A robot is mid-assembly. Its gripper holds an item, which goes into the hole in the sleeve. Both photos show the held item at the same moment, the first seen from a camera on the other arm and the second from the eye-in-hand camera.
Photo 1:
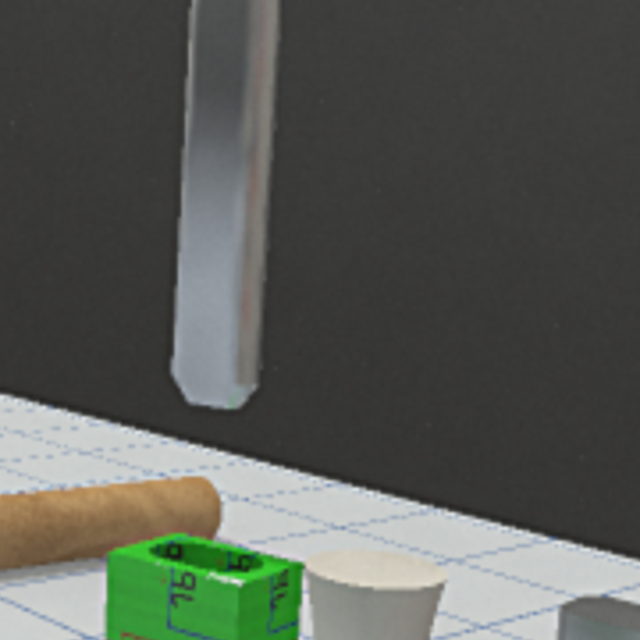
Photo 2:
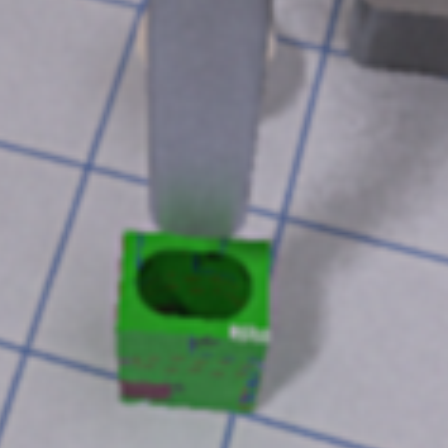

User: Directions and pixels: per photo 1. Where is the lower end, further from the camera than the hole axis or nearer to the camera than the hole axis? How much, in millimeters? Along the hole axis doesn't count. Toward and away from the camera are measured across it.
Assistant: 0.0 mm
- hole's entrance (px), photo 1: [205, 556]
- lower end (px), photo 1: [214, 403]
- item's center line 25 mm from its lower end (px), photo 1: [223, 243]
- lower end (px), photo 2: [197, 223]
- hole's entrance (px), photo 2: [193, 283]
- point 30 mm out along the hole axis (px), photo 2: [198, 208]
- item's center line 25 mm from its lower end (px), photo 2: [201, 149]
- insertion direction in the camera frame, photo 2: [0.07, 0.54, 0.84]
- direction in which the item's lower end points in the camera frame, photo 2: [0.07, 0.54, 0.84]
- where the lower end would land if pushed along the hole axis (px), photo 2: [193, 283]
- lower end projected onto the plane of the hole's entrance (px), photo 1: [205, 556]
